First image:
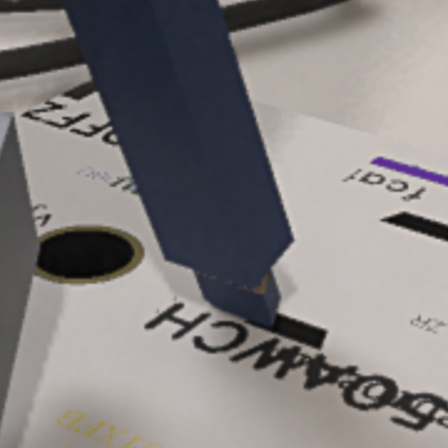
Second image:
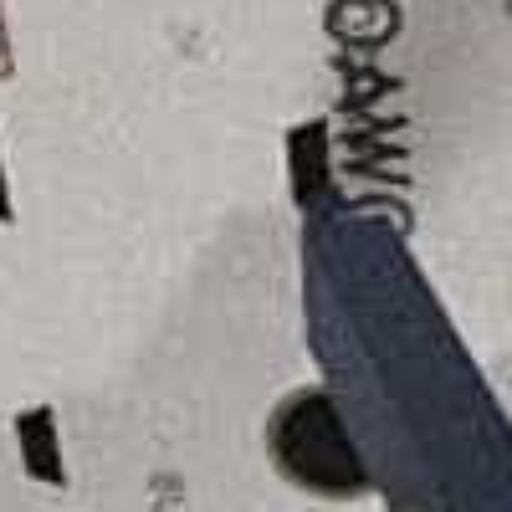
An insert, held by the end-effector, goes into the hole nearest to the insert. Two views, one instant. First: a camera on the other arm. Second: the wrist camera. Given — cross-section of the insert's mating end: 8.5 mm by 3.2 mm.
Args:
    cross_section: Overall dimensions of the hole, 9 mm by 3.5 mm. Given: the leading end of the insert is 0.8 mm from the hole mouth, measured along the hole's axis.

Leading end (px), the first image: [250, 308]
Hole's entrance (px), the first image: [291, 328]
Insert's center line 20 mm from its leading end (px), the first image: [196, 157]
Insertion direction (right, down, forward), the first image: [-0.03, 0.88, 0.47]
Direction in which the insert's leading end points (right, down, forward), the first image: [0.20, 0.71, 0.67]
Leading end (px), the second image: [317, 225]
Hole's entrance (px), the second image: [309, 167]
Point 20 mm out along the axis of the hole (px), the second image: [285, 299]
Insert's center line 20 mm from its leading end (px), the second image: [391, 363]
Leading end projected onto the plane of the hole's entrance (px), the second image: [317, 220]
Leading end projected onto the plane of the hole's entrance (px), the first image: [250, 315]
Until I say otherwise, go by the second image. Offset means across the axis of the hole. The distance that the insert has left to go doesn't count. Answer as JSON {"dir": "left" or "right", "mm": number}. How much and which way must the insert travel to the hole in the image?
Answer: {"dir": "left", "mm": 1.4}
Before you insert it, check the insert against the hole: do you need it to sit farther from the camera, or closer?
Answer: Closer
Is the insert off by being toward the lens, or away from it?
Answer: Away from the lens, 4.4 mm.
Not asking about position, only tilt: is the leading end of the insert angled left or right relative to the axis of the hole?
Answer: Left
